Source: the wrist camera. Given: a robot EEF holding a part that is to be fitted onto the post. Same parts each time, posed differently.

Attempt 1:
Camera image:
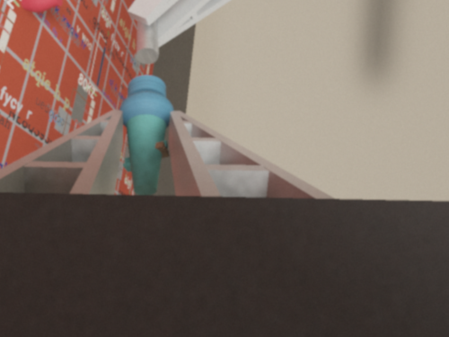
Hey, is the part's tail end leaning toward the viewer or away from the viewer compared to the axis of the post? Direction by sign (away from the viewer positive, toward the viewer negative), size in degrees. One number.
0

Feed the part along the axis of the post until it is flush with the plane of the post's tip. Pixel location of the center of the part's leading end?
(147, 56)

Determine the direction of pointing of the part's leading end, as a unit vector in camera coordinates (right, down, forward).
[0.02, -0.81, 0.59]

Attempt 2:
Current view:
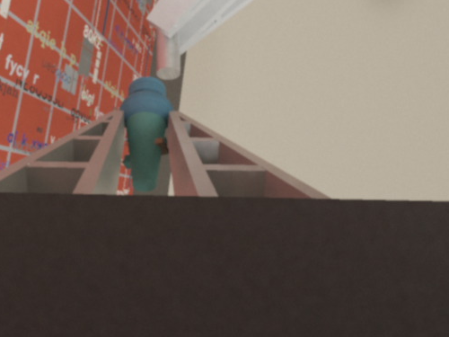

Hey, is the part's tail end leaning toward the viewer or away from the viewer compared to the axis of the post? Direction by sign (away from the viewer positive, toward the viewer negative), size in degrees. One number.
-18

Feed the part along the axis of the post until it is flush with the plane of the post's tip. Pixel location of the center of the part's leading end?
(147, 78)

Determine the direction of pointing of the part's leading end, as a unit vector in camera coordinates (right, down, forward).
[0.03, -0.74, 0.67]

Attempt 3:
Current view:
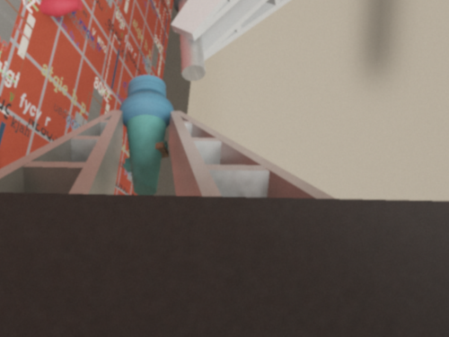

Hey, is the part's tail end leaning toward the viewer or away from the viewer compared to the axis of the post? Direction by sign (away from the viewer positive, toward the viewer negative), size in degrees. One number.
0

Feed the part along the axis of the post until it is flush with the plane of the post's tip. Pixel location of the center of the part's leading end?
(146, 75)

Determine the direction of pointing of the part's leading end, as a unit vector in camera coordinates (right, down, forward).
[0.02, -0.81, 0.58]

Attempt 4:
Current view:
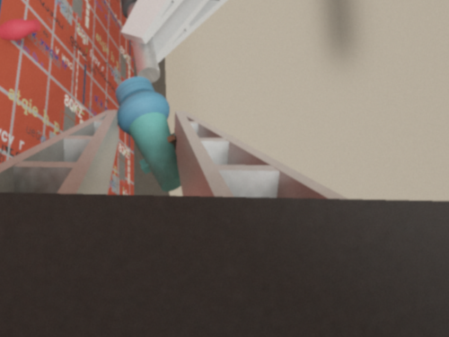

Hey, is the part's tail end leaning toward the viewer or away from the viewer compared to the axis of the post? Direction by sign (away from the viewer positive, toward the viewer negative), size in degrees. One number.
0

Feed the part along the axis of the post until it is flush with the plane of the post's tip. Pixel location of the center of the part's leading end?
(131, 75)

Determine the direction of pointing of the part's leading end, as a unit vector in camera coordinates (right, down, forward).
[-0.29, -0.75, 0.60]
